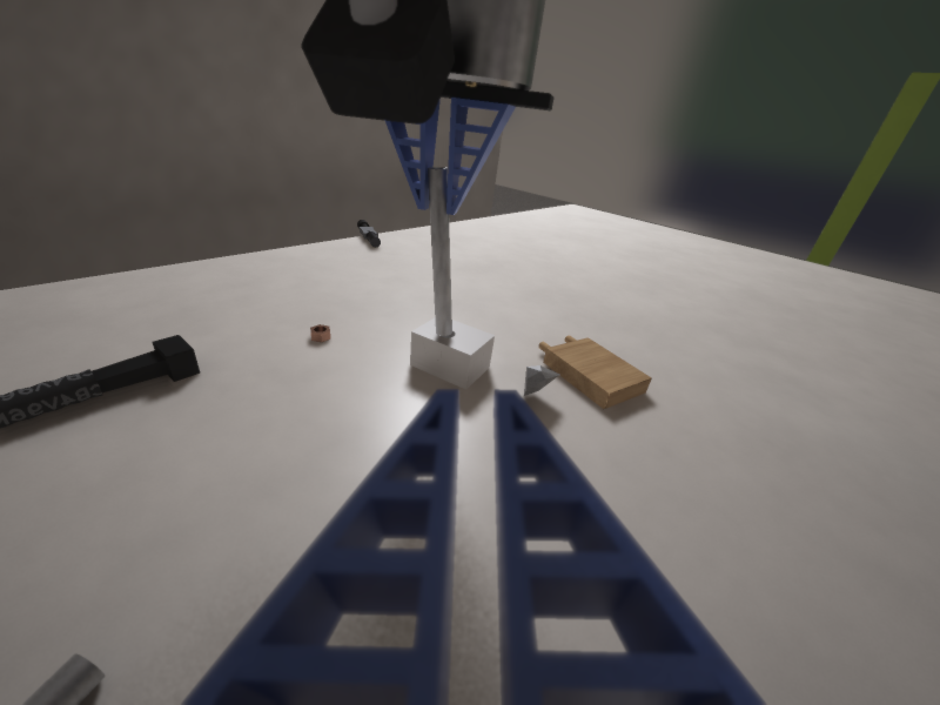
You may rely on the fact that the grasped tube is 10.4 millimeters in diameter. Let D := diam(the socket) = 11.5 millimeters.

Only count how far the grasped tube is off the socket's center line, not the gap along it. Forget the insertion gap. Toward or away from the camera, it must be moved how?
Away from the camera
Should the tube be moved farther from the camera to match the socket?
Yes
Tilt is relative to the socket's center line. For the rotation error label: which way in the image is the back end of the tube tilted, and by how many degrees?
Left, 7°
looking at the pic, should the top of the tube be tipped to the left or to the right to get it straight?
right
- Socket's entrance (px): (446, 333)
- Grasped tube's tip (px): (444, 332)
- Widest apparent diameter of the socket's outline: 18 px
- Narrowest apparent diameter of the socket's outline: 9 px
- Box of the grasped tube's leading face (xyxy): [435, 328, 452, 335]
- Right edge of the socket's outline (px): (455, 334)
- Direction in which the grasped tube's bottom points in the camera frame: [0.01, 0.88, 0.48]
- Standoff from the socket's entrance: 3.0 mm
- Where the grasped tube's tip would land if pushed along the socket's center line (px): (443, 336)
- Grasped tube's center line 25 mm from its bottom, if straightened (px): (447, 295)
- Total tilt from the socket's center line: 7°
